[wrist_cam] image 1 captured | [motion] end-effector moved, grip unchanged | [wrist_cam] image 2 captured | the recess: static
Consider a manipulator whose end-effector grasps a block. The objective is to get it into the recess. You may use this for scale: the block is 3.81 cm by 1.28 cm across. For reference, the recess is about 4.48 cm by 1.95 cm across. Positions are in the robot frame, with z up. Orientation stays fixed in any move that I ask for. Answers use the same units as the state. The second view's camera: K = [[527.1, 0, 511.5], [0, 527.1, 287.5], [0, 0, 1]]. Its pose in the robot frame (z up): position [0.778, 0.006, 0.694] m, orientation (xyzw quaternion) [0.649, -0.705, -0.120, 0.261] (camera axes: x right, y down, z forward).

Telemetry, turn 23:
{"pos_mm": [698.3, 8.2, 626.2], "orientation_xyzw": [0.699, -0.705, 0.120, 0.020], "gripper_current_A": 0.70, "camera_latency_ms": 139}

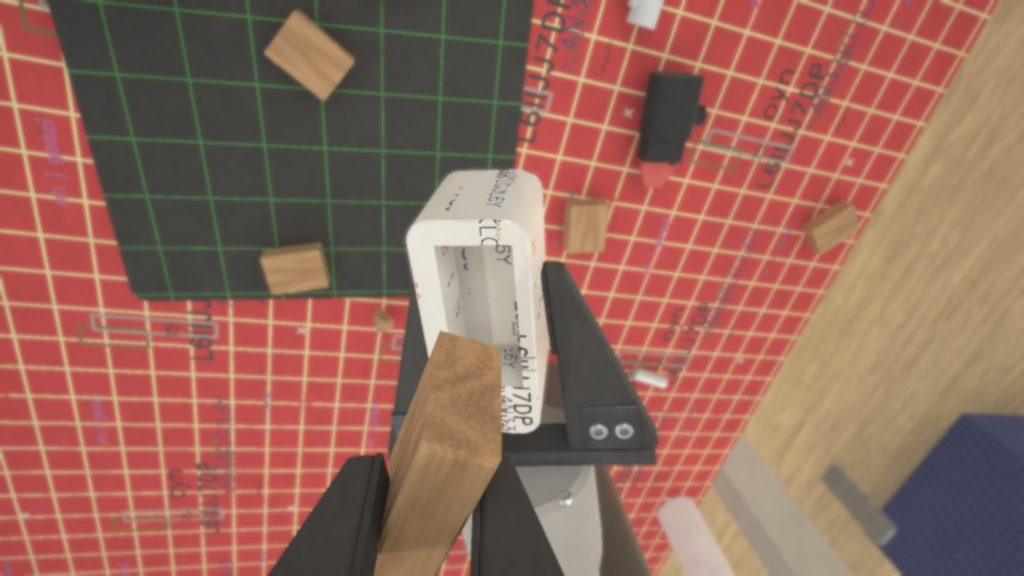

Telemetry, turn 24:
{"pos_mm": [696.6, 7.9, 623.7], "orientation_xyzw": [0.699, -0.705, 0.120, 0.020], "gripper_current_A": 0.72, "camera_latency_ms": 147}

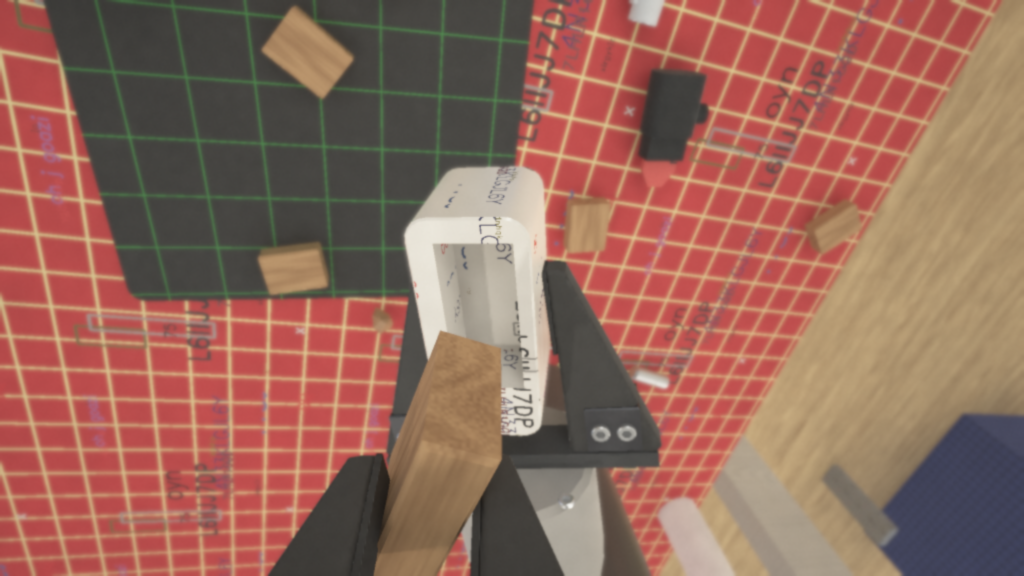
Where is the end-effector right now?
[696.6, 7.9, 623.7]
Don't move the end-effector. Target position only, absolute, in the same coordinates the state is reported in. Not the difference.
[696.6, 7.9, 623.7]
